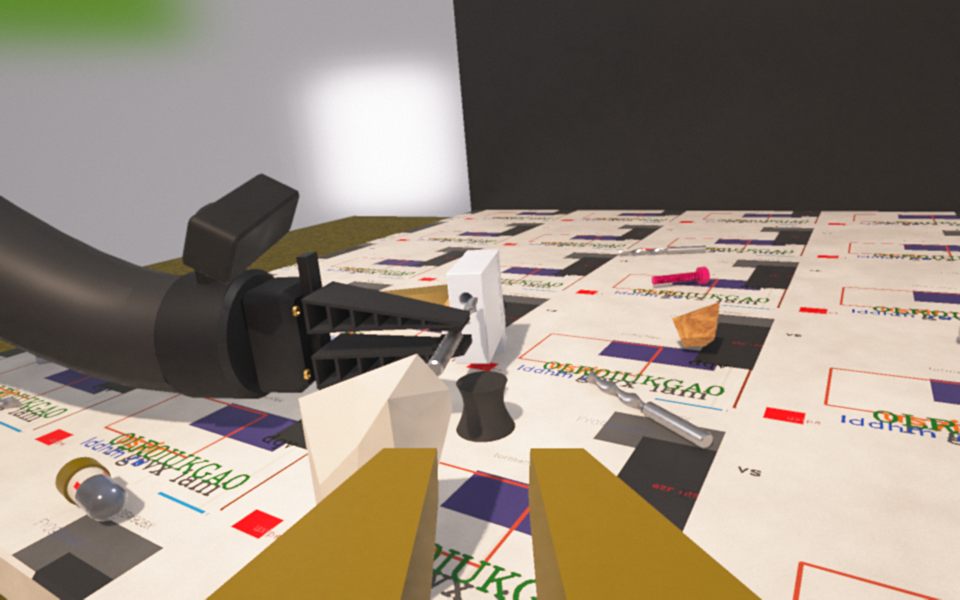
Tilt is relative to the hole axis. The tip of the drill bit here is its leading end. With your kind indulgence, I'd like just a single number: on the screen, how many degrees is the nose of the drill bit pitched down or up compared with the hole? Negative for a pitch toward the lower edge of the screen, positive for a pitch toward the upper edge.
+2°

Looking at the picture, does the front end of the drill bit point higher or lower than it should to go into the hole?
higher

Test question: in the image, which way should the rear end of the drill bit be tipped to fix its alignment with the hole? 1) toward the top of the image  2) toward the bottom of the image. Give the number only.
1

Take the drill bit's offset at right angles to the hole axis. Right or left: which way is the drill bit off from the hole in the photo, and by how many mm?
Right, 6.0 mm

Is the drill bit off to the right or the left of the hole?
It's off to the right.

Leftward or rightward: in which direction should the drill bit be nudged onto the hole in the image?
Leftward
